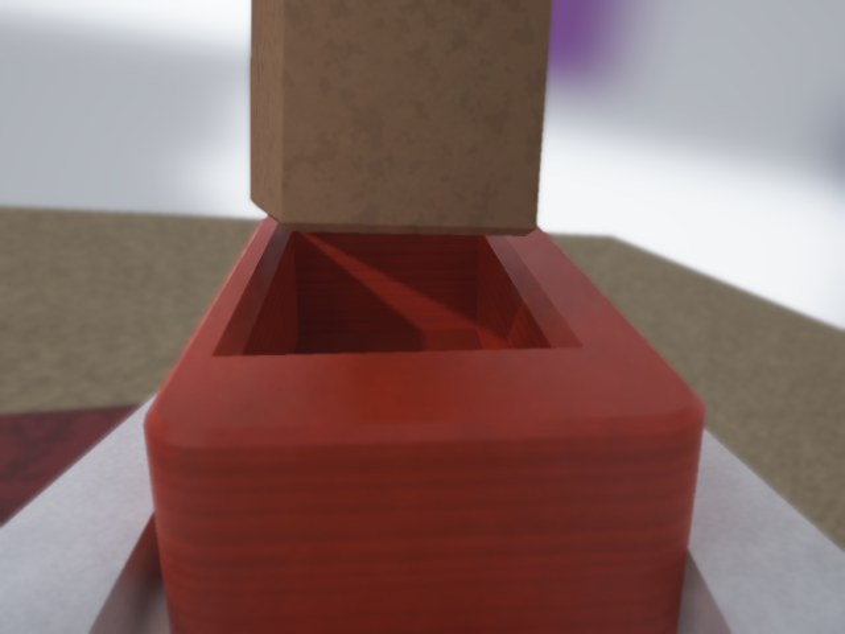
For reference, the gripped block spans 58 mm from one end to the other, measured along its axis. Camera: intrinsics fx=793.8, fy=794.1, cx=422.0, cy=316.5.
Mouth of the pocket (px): (391, 262)
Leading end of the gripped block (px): (361, 218)
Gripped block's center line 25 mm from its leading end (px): (366, 31)
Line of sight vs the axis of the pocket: 75°
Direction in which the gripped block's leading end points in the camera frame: [-0.04, 0.98, 0.17]
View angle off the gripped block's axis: 87°
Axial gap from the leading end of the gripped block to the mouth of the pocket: 0.0061 m
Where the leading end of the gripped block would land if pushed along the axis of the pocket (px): (362, 259)
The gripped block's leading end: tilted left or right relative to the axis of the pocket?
Left
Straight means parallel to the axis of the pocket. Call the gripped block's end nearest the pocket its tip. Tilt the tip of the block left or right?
Right
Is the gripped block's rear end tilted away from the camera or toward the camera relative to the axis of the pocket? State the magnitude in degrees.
Away, 9°
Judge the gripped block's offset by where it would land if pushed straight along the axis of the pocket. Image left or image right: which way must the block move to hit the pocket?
Image right
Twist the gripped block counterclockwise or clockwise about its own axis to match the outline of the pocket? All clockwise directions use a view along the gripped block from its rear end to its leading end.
Clockwise
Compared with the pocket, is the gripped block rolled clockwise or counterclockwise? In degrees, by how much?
Counterclockwise, 11°
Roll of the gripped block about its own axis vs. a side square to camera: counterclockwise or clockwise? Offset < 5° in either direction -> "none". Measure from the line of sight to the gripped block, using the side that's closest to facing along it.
Counterclockwise
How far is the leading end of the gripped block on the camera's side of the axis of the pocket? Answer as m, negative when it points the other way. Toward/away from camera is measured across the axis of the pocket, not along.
-0.0018
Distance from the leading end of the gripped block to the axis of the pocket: 0.0044 m
